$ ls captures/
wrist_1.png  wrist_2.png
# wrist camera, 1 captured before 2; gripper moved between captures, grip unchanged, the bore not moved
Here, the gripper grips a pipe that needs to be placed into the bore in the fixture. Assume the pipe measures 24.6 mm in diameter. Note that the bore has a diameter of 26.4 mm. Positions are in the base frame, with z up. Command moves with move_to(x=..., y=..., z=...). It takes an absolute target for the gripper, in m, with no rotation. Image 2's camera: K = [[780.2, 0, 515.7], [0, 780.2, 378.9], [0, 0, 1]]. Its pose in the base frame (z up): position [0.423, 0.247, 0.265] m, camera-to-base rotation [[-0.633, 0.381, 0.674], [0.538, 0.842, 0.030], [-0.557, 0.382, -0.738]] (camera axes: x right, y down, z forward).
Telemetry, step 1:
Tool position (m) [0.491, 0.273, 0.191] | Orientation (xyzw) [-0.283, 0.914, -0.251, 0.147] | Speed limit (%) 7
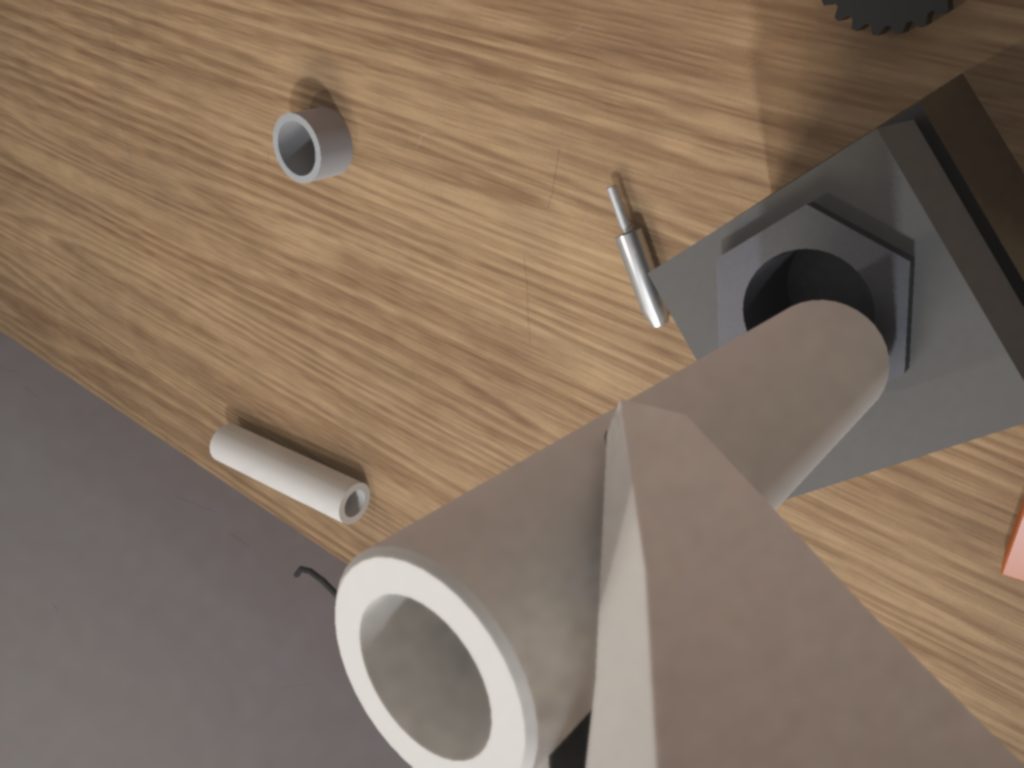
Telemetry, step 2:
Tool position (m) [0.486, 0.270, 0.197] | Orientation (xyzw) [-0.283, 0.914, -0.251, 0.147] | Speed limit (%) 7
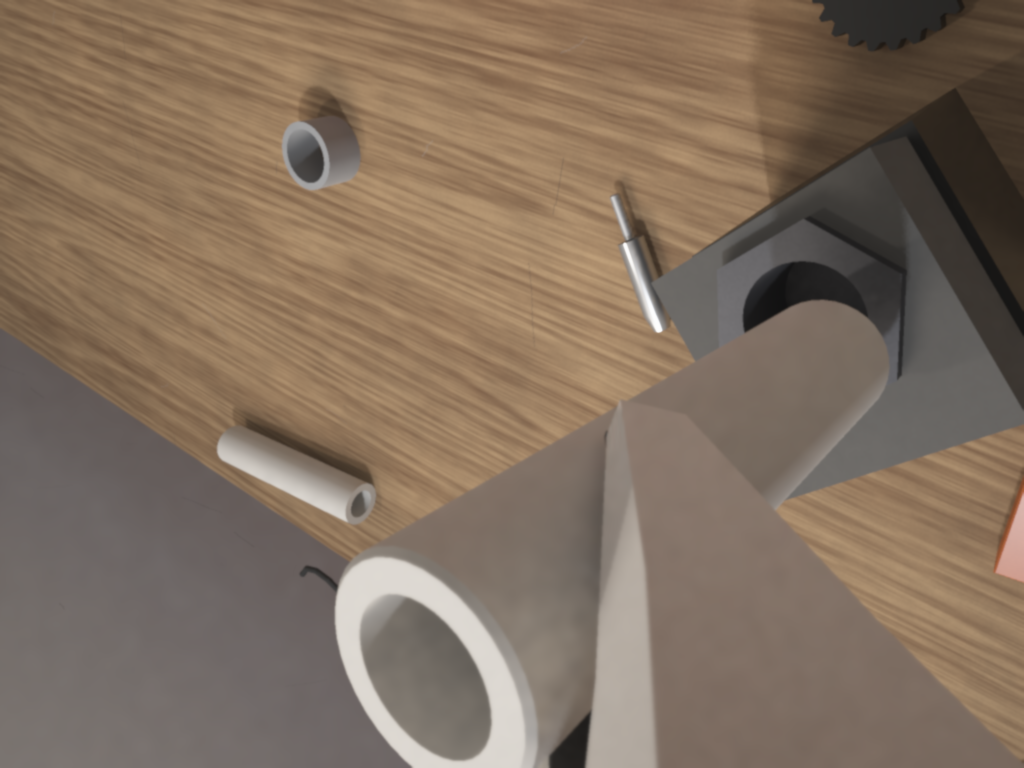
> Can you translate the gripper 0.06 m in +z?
move_to(x=0.486, y=0.270, z=0.257)
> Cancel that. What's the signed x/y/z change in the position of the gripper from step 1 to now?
[-0.005, -0.003, 0.006]
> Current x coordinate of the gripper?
0.486 m
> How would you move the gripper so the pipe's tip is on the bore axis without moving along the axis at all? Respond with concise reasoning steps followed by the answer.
Now at [0.486, 0.270, 0.197]
Move by [0.005, -0.008, -0.001]
x: 0.486 + 0.005 = 0.491
y: 0.270 - 0.008 = 0.262
z: 0.197 - 0.001 = 0.196
Answer: move_to(x=0.491, y=0.262, z=0.196)
